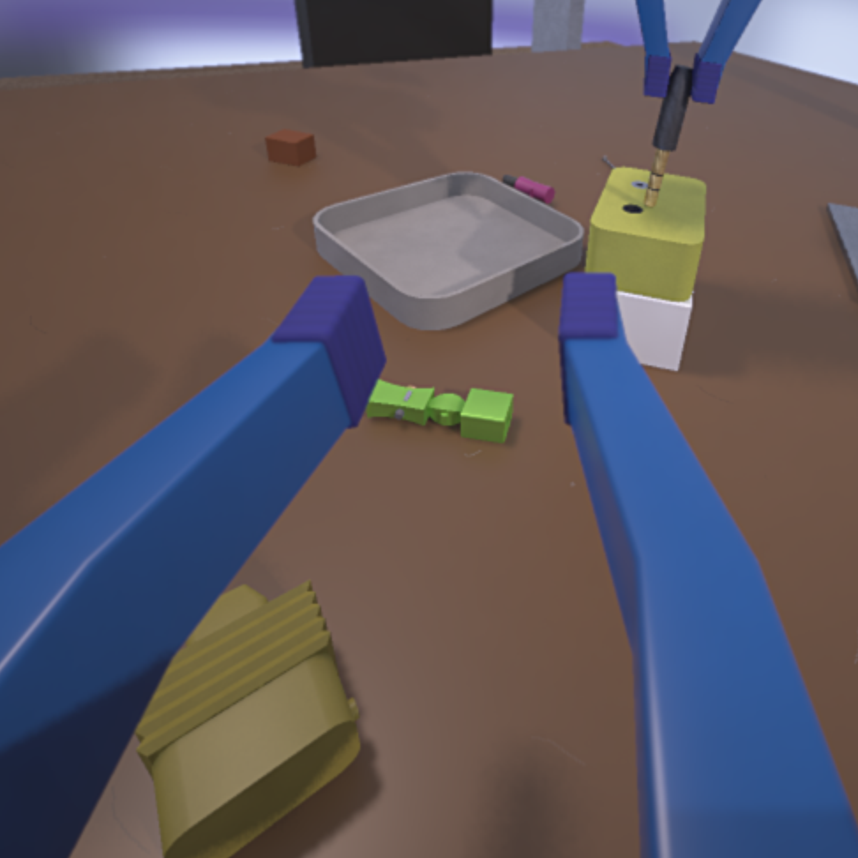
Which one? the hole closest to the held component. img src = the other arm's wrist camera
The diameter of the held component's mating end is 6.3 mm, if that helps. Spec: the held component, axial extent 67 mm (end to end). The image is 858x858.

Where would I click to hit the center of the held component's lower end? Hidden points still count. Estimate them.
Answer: (649, 205)

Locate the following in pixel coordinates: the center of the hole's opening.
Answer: (632, 209)

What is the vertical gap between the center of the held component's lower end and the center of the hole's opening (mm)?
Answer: 2

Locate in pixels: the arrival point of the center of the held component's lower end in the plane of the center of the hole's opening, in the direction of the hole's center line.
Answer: (648, 209)

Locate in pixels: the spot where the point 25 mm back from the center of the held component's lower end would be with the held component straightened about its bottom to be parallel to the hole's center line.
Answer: (656, 157)

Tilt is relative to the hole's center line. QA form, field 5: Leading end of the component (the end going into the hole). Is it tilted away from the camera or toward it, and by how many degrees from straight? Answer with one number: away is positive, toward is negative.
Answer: -4°

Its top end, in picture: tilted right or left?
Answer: right

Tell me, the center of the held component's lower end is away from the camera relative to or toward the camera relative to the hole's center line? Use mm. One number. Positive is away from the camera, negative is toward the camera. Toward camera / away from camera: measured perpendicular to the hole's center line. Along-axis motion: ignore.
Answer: 2
